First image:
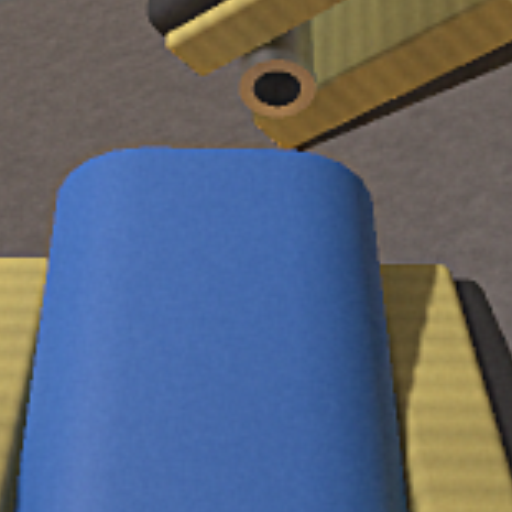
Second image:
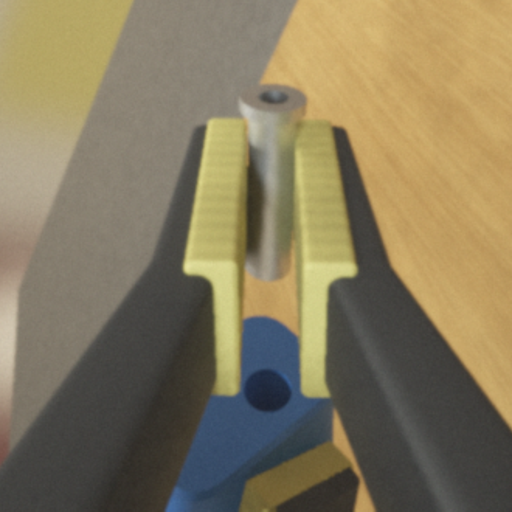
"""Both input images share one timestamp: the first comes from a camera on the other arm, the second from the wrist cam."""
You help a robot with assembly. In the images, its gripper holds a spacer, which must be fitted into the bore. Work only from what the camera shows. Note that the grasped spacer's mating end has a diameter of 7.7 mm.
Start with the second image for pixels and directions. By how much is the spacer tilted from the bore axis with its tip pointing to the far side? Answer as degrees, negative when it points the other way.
0
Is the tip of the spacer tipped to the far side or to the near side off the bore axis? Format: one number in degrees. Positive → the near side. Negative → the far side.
0
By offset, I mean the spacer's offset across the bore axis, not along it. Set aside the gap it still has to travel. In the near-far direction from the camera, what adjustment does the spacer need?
Move it farther from the camera.
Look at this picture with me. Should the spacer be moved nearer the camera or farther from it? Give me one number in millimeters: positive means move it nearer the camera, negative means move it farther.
-2.7 mm
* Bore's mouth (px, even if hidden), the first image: [259, 332]
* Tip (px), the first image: [277, 88]
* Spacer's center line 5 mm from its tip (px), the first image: [276, 56]
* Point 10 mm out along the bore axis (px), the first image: [257, 239]
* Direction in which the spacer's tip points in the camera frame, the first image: [-0.04, 0.57, -0.82]
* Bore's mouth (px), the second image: [267, 389]
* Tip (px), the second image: [268, 264]
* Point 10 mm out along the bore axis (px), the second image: [267, 342]
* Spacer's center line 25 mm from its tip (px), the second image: [272, 125]
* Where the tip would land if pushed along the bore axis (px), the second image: [268, 403]
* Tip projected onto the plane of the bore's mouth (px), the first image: [286, 321]
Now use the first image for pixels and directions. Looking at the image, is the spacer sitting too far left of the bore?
No
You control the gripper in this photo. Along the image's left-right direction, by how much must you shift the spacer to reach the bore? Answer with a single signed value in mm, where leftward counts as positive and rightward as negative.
+2.3 mm
